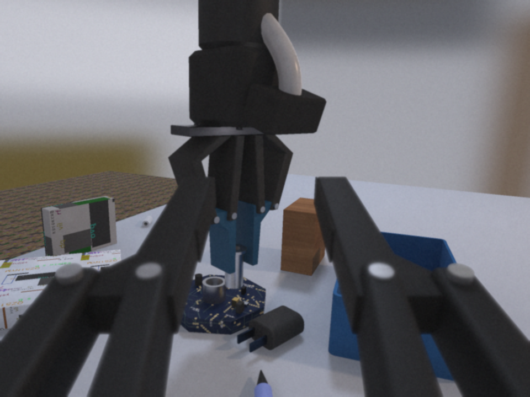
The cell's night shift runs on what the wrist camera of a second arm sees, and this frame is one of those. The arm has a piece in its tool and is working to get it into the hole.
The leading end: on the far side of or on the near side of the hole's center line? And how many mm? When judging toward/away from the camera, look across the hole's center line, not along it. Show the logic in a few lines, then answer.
Leading end at (233, 284), hole at (214, 281)
Gap along the axis ≈ 7.5 mm
Pushed straight in, it lands at (233, 293)
Its miss has a component of 12.1 px to the near side
Scale that way ≈ 0.58 px/mm
Offset = 12.1 / 0.58 = 20.9 mm
Answer: Near side, 20.9 mm
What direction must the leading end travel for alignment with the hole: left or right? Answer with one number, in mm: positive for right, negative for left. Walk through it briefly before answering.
Leading end at (233, 284), hole at (214, 281)
Gap along the axis ≈ 7.5 mm
Pushed straight in, it lands at (233, 293)
Its miss has a component of 19.5 px right
Scale that way ≈ 1.27 px/mm
Offset = 19.5 / 1.27 = 15.4 mm
Answer: -15.4
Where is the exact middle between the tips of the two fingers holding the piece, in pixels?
(234, 264)
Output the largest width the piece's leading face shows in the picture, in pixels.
18 px
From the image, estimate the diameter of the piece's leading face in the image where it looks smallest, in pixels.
8 px
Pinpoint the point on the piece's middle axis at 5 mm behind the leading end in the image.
(233, 278)
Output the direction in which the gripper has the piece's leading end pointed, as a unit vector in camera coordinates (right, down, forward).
[-0.03, 0.97, 0.23]
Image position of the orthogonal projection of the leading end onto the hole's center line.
(214, 273)
